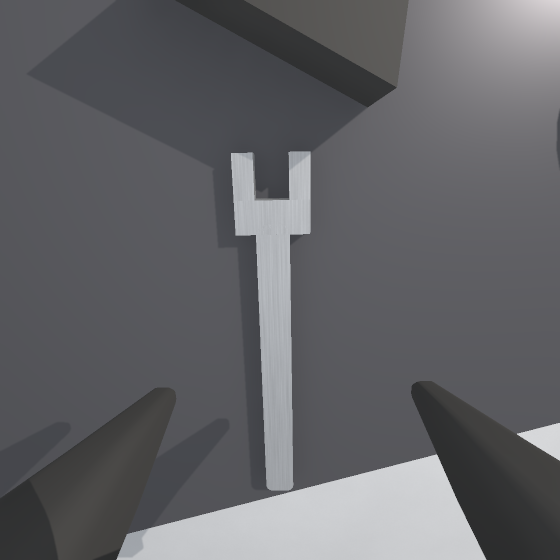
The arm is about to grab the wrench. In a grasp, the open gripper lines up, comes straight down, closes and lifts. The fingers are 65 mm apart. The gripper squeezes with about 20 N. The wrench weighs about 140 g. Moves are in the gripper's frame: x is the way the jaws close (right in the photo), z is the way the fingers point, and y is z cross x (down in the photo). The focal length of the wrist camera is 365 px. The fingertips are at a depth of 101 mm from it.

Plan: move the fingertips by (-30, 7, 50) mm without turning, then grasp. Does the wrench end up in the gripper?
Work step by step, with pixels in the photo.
Open fingertips: (140, 339) and (296, 334)
Their height above the table: 11 mm
Way in: clear.
Between the pads: nothing. They close 3 mm short of it.
Answer: No
